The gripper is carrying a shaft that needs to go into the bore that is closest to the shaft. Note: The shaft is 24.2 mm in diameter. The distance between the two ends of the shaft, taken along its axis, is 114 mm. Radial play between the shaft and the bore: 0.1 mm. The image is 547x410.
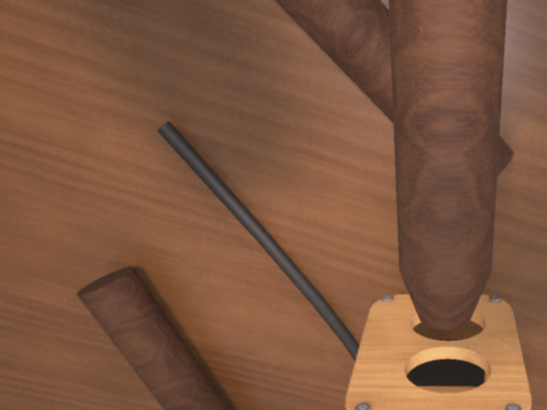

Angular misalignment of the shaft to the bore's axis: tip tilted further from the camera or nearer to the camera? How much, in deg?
Further, 1°
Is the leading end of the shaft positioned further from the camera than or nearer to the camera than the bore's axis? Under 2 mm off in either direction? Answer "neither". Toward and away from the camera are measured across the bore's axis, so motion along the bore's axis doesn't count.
Further
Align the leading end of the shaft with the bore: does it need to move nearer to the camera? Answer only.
Yes
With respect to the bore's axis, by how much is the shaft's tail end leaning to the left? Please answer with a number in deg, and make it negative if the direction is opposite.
0
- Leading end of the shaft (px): (444, 316)
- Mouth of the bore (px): (447, 368)
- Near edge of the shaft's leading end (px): (444, 329)
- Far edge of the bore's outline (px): (447, 346)
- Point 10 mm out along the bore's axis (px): (448, 337)
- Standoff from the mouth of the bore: 1.38 cm
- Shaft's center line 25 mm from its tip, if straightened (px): (445, 227)
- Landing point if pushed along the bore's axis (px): (444, 359)
